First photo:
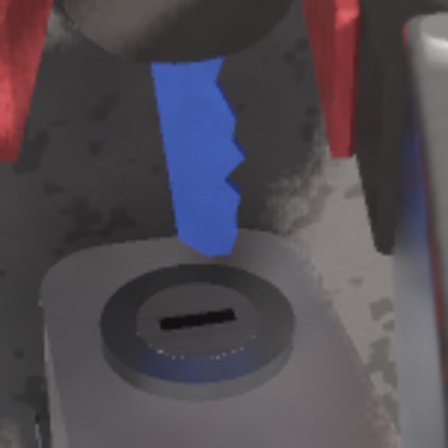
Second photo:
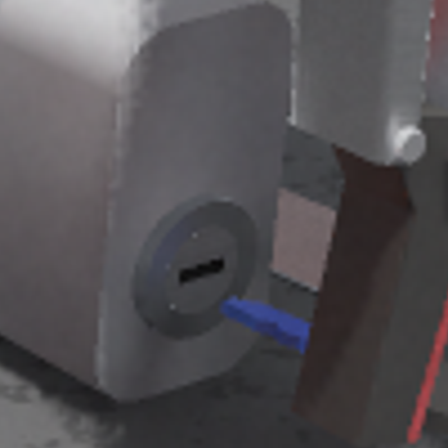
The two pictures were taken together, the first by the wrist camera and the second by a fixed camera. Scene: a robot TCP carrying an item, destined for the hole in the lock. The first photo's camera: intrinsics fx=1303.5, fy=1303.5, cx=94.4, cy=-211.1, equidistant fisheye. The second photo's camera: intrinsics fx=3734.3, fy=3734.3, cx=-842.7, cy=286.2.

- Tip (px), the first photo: (218, 250)
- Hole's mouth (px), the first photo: (197, 320)
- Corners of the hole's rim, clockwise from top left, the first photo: (157, 319), (232, 308), (237, 320), (161, 331)
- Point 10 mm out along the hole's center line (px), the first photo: (197, 253)
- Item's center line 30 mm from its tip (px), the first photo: (187, 26)
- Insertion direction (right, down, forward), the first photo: [0.04, 0.96, 0.27]
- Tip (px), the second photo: (227, 305)
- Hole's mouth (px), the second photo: (201, 270)
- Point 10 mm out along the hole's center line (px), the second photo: (247, 294)
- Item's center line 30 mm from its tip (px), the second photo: (389, 374)
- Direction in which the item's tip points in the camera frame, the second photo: [-0.57, -0.33, 0.75]
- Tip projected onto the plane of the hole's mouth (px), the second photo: (186, 283)
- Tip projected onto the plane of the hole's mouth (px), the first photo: (218, 309)
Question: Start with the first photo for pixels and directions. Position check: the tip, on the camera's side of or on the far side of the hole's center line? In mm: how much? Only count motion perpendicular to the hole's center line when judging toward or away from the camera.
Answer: Far side, 2.1 mm
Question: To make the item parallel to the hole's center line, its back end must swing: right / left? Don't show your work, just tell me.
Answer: Right
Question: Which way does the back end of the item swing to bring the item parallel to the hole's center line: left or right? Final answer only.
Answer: Right
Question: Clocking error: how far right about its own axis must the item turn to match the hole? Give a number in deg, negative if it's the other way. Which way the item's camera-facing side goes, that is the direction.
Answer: +12
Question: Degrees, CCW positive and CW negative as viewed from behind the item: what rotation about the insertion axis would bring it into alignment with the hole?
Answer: 12°
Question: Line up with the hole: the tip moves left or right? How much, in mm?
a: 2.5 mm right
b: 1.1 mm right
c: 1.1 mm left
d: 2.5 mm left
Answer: d
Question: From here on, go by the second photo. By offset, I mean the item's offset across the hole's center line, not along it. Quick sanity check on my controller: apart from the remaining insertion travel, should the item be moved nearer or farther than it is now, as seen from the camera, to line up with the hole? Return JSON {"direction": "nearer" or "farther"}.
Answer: {"direction": "farther"}
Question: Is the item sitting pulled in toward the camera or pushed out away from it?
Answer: Pulled in toward the camera, 1.5 mm.
